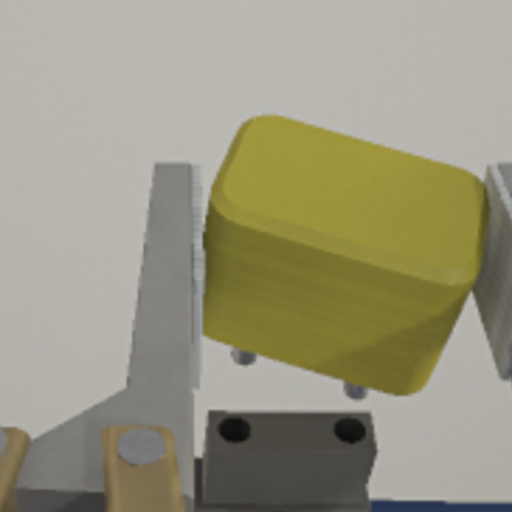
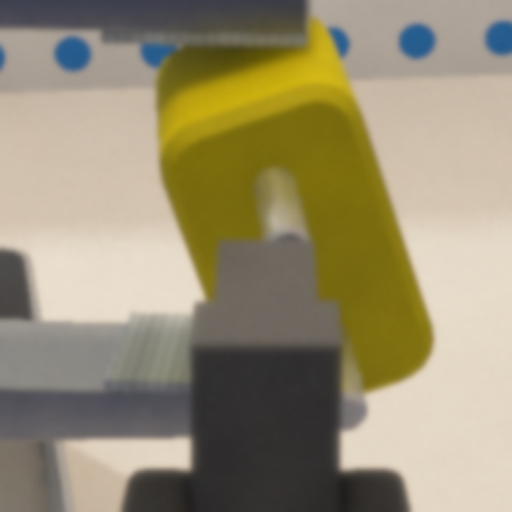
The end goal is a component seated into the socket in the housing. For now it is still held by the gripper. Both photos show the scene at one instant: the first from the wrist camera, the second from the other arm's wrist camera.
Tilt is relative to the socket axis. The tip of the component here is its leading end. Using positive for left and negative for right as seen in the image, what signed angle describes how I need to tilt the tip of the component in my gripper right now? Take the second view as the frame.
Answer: 5°
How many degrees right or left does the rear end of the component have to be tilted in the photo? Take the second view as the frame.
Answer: 5° right.
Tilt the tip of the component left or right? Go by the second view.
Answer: Left
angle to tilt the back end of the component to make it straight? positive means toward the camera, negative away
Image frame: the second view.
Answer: -3°
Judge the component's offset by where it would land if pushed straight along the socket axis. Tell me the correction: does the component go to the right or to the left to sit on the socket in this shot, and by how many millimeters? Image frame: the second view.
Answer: To the left, 5.2 millimeters
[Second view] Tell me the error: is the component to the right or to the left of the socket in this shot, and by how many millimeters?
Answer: To the right, 5.2 millimeters
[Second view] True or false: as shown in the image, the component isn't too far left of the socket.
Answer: True
